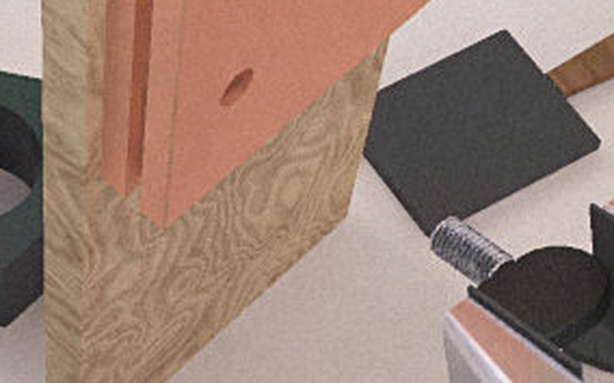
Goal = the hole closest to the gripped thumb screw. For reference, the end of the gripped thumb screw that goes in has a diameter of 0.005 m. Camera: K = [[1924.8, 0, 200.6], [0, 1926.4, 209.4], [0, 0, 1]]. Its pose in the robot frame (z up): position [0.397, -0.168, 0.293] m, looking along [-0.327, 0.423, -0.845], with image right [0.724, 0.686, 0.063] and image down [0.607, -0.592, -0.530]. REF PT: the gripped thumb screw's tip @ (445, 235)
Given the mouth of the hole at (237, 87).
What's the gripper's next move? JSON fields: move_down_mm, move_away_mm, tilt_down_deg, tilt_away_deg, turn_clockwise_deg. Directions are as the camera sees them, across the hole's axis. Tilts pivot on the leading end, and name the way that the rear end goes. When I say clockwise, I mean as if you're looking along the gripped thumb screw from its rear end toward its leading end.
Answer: {"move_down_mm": 1.7, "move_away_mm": 3.1, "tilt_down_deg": 2, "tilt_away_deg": 24, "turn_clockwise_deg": 0}
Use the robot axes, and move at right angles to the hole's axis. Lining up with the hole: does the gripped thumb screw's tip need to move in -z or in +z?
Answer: -z
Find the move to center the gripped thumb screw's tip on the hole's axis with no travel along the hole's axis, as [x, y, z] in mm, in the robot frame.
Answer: [0.0, 0.1, -3.6]
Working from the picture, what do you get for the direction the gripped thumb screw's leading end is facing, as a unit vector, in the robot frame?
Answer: [-0.91, 0.17, -0.38]
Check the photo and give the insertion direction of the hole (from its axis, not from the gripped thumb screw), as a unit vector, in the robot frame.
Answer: [-1.00, 0.00, 0.00]
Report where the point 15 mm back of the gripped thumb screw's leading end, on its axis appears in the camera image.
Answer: (534, 299)
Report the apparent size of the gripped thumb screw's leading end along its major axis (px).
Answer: 42 px
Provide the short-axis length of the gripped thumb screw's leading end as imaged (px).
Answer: 26 px
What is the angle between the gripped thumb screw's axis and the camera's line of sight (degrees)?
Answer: 53 deg
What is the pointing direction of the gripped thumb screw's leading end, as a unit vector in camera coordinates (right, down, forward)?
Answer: [-0.56, -0.46, 0.69]
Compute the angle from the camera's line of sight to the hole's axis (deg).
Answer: 69 deg
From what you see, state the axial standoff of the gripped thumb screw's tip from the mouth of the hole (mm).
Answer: 32.2 mm
